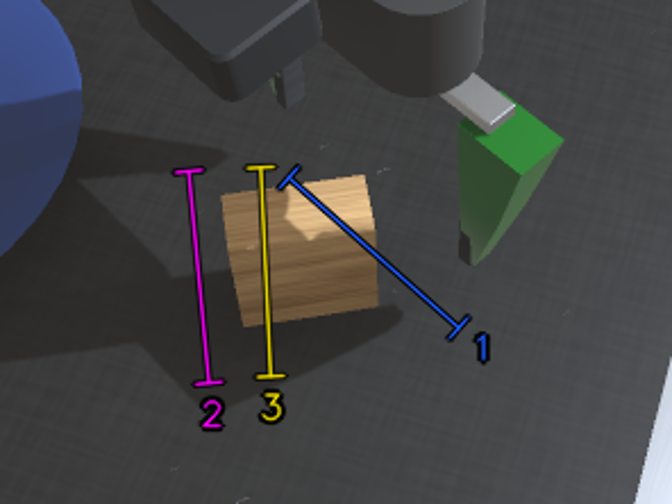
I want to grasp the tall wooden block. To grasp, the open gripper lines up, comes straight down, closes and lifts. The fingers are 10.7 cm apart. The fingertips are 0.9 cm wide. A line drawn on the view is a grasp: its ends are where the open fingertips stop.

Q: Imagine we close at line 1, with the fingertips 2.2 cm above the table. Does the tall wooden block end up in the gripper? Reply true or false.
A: false
